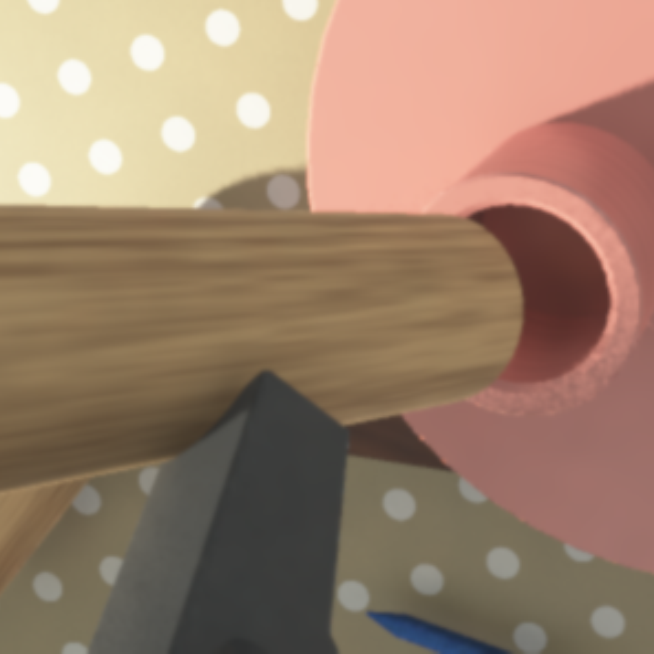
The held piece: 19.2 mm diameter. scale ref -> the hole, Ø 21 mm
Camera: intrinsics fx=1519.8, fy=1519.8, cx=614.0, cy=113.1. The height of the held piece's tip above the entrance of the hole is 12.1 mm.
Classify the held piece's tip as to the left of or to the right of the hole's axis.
left

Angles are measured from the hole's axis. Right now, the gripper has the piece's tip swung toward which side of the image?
Right

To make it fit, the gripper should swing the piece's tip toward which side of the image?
Left

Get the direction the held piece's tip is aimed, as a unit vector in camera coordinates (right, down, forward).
[0.41, 0.07, 0.91]

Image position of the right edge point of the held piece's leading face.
(514, 312)

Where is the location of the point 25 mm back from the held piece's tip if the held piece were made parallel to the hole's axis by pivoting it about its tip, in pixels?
(363, 402)

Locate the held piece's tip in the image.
(449, 307)

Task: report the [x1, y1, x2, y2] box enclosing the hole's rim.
[425, 205, 608, 386]

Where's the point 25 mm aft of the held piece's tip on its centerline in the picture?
(305, 319)

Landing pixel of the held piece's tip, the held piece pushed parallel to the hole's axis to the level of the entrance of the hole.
(481, 270)

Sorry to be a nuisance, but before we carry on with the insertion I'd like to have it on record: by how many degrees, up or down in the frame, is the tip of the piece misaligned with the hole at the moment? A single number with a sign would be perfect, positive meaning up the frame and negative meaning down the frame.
-15°

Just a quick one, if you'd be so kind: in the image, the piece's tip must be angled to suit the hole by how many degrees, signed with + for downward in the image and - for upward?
-15°

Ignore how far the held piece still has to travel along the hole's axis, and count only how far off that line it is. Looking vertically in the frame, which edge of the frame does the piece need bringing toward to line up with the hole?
The bottom edge
